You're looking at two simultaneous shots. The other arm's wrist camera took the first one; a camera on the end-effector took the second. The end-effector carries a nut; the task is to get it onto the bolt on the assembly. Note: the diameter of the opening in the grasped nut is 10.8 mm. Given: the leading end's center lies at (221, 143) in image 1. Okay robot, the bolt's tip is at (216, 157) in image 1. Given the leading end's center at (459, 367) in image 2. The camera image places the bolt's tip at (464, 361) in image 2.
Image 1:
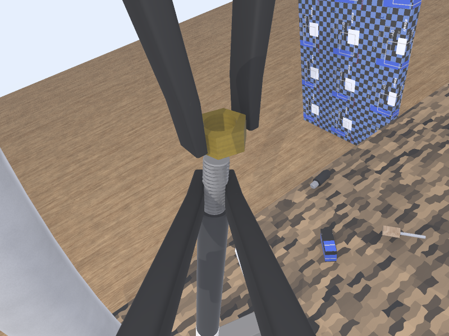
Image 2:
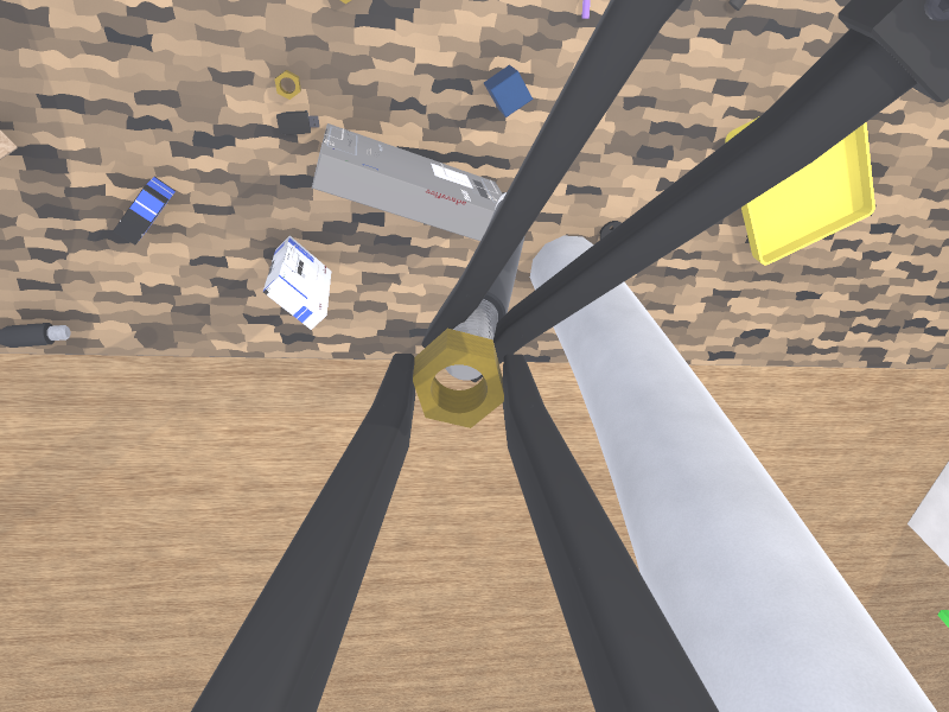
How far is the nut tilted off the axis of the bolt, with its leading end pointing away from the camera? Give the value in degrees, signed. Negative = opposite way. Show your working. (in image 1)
If it were straight, the nut would be seen about 60° from end-on
It's seen about 55° from end-on
Its tail end leans 60 - 55 = 5° closer to the camera, so its leading end points farther from the camera
Answer: +5
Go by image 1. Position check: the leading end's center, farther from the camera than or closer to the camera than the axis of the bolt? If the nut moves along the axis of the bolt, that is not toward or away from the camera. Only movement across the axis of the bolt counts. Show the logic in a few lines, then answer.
Image 1: leading end at (221, 143), bolt at (216, 157)
Image 2: leading end at (459, 367), bolt at (464, 361)
Let g be the gap along the axis, d the offset away from image 1's camera, and s the offset to the right in image 1
s ≈ 1.6 mm
In image 1 it looks 5.0 mm out along the axis: 0.84 g + 0.55 d = 5.0
In image 2 it looks 1.4 mm out along the axis: 0.5 g + 0.79 d - 0.35 s = 1.4
Solving: g = 7.4 mm, d = -2.2 mm
Answer: Closer
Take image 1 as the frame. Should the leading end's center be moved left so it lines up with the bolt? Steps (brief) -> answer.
Leading end at (221, 143), bolt at (216, 157)
Gap along the axis ≈ 7.3 mm
Pushed straight on, it lands at (220, 161)
Its miss has a component of 4.5 px right
Scale that way ≈ 2.8 px/mm
Offset = 4.5 / 2.8 = 1.6 mm
Answer: Yes
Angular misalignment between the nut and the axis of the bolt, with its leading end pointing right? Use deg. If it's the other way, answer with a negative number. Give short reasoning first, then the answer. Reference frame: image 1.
Leading end at (221, 143)
10 mm back along its center line: (219, 118)
If it were straight, that would be at (223, 116)
The difference has a component of 4.0 px left
At about 3.13 px/mm, that's 4.0 / 3.13 = 1.3 mm
Its tail end leans asin(1.3 / 10) = 7° that way, so its leading end points right
Answer: +7
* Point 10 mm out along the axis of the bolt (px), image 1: (217, 133)
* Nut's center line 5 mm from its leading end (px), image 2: (459, 380)
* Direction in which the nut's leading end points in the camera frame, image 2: [-0.01, -0.47, 0.88]
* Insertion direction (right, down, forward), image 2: [0.14, -0.46, 0.88]
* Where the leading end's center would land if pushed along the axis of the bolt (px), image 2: (464, 350)
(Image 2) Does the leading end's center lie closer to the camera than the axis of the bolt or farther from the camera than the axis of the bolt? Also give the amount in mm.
2.6 mm closer
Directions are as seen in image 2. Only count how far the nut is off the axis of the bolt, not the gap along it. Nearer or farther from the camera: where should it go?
farther
